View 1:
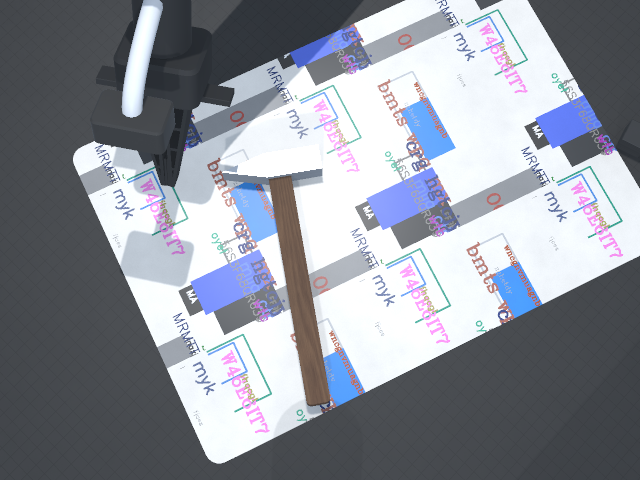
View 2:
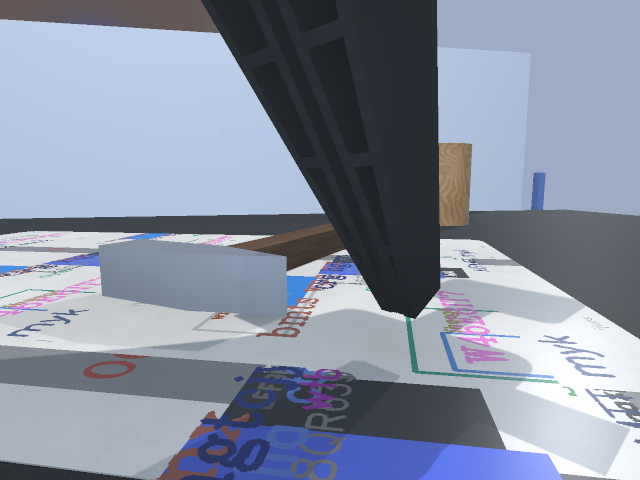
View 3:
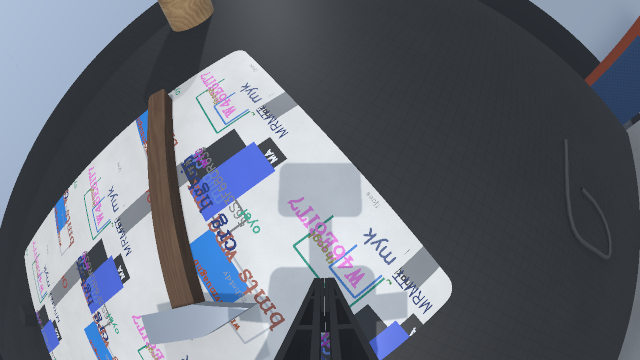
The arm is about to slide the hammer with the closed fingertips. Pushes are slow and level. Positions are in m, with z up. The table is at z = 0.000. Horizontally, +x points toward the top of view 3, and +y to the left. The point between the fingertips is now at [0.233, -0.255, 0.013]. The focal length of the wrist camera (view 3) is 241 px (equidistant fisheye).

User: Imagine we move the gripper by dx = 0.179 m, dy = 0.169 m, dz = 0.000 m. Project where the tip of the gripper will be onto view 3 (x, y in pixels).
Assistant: [159, 80]

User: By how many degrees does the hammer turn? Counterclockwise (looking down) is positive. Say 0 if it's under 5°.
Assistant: 0
